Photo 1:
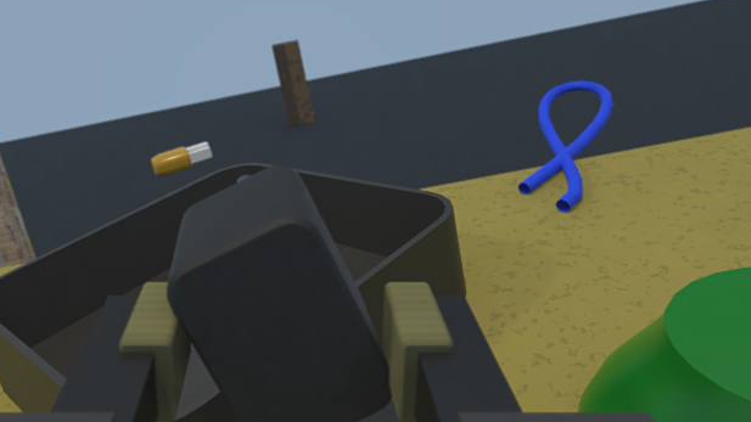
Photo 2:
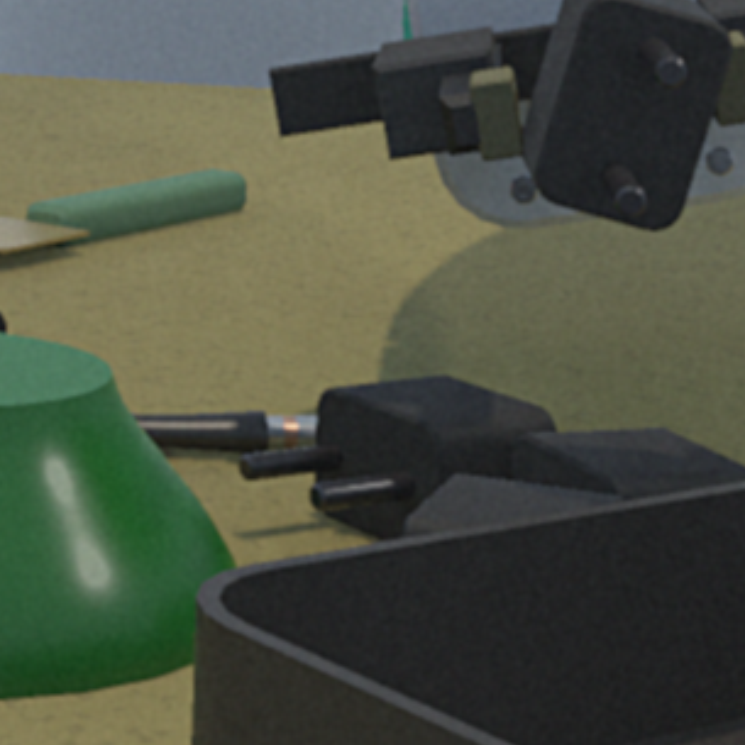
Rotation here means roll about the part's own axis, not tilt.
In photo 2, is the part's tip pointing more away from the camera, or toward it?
toward
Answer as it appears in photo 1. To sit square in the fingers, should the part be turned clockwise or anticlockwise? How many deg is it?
26 degrees clockwise
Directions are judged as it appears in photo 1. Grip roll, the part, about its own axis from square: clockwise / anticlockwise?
anticlockwise
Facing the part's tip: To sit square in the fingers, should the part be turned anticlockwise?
yes
